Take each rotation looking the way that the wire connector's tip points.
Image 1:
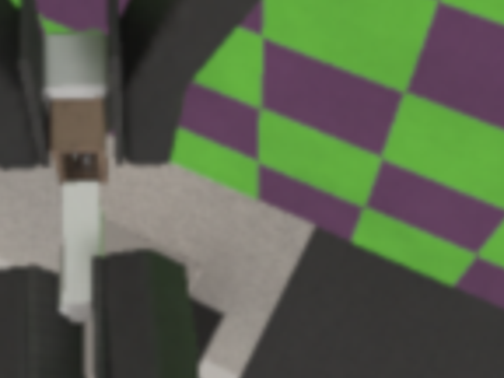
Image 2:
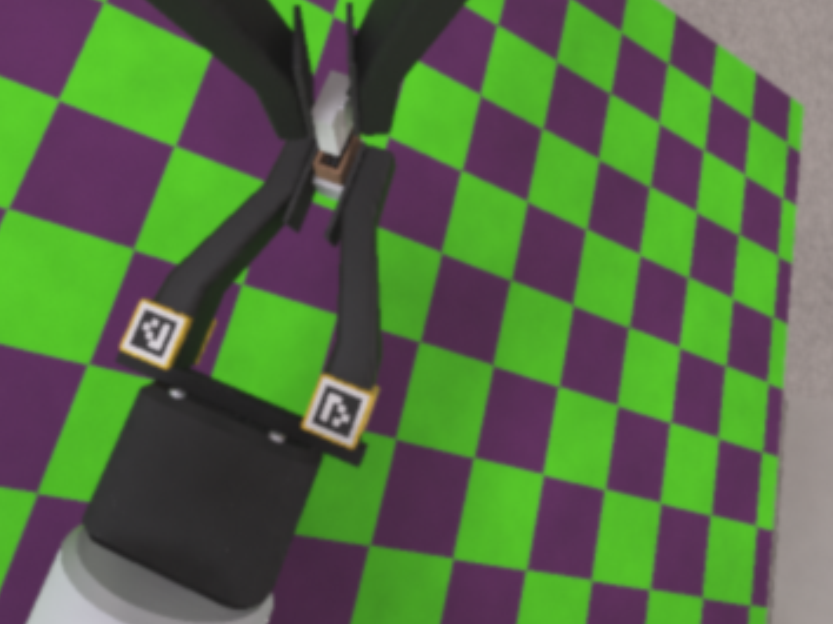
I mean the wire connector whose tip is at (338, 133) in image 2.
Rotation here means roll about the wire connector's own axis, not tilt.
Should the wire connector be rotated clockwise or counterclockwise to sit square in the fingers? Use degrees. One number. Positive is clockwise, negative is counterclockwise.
-24
